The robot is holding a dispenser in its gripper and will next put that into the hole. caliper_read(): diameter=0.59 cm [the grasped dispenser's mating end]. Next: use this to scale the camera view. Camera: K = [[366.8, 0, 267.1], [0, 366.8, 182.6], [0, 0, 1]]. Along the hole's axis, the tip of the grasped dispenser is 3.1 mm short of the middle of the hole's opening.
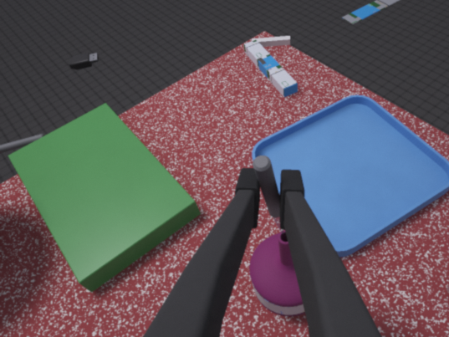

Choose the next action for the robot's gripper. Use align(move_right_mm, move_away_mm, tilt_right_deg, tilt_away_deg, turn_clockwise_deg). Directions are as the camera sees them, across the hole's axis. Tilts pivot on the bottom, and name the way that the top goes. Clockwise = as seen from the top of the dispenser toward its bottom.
align(1.6, -1.0, 4, 7, 0)
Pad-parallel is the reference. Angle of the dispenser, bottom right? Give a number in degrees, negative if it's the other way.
9
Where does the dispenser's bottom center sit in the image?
(282, 233)
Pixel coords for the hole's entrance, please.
(285, 236)
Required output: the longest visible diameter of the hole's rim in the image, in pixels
11 px
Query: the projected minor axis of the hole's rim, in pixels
10 px
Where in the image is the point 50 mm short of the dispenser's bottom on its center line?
(270, 193)
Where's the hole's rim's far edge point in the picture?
(285, 231)
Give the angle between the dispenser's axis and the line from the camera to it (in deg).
22°
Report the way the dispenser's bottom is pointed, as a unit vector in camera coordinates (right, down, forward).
[0.14, 0.48, 0.87]
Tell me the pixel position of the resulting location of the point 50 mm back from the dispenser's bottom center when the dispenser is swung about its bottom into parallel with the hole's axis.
(278, 181)
